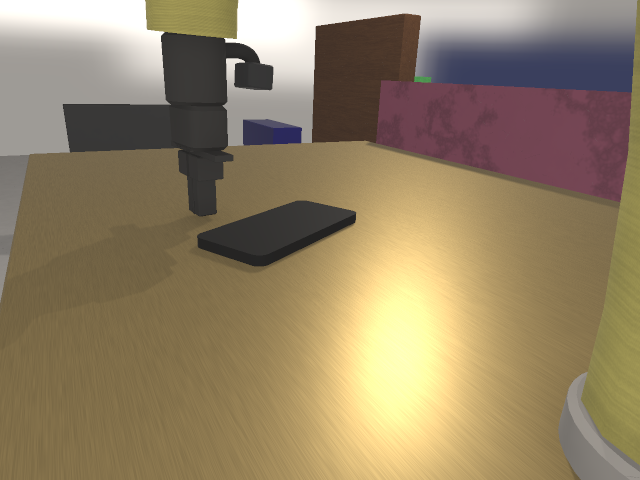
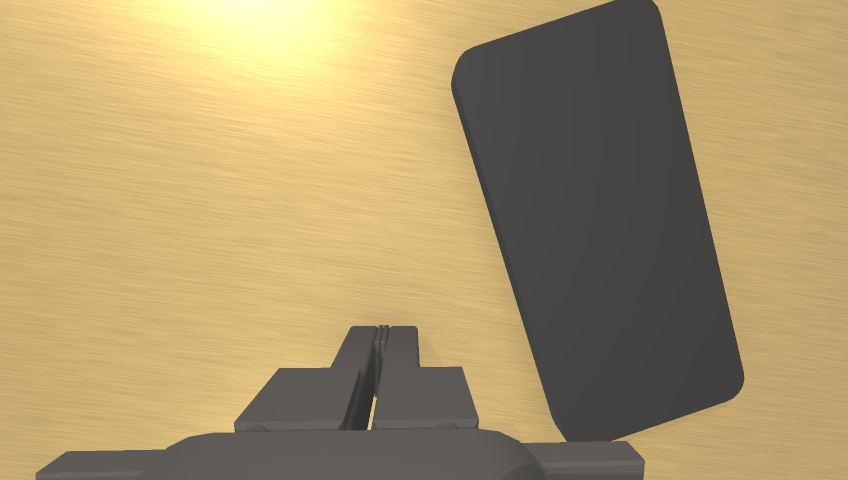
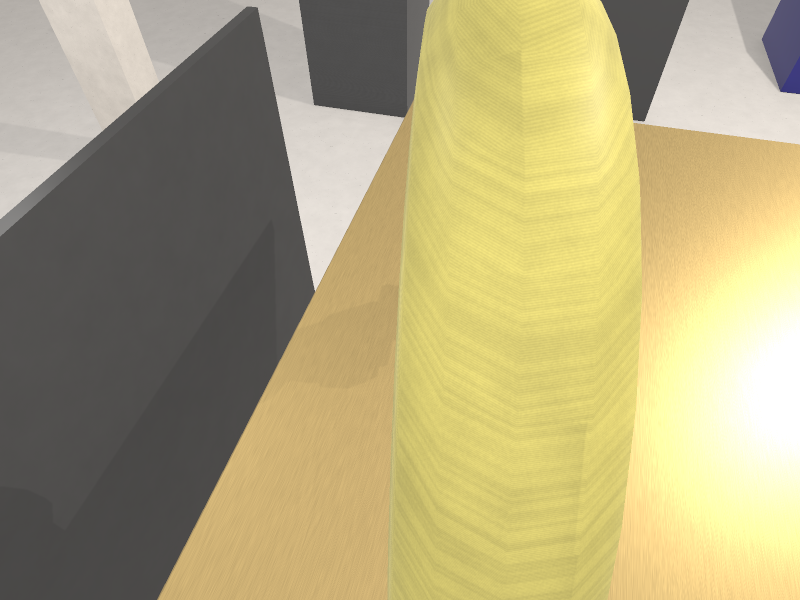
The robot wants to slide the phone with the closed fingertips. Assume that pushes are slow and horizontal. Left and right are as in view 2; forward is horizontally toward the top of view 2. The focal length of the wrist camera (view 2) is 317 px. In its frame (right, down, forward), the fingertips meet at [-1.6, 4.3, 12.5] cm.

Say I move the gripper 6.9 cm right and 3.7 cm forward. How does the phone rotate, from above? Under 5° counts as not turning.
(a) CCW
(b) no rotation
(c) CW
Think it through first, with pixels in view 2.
The push goes from [384, 349] to [559, 255].
In view 2, it goes mostly right.
The center of mass is at [601, 236].
The push's line passes through the center of mass.
Pushing right, through the center of mass, slides it with almost no turn.
Answer: b
